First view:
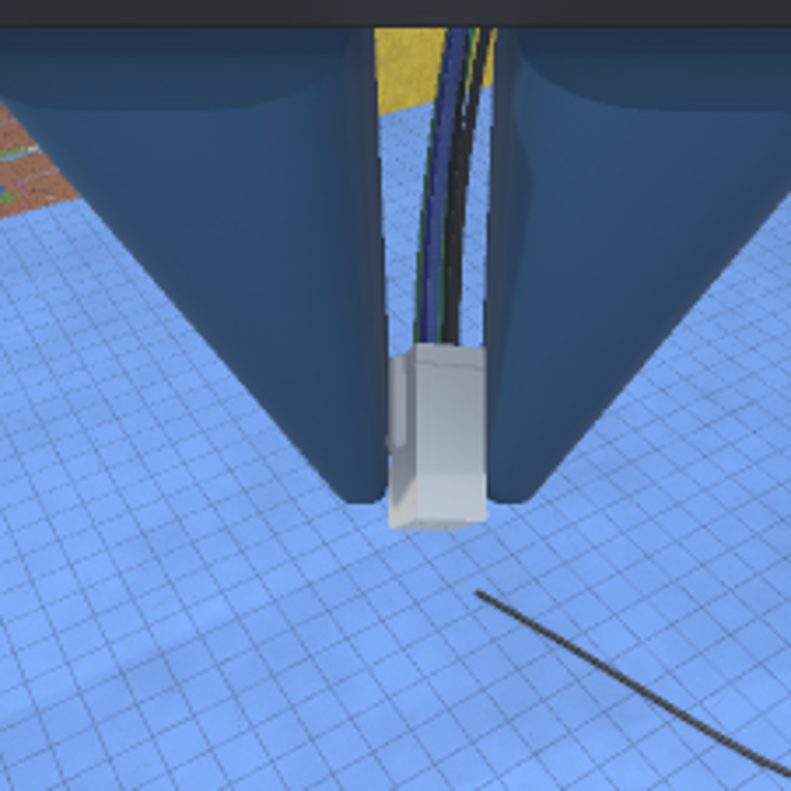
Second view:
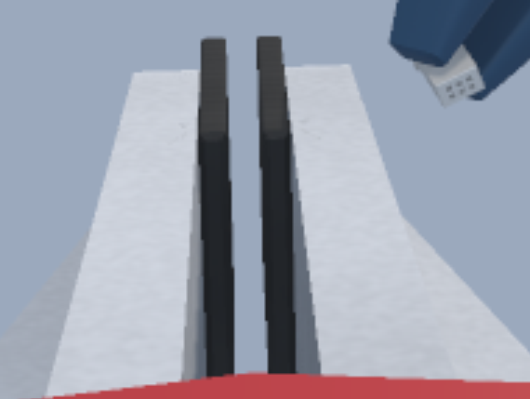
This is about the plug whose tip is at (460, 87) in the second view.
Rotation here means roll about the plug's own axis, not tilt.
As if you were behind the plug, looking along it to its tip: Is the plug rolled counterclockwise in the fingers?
yes
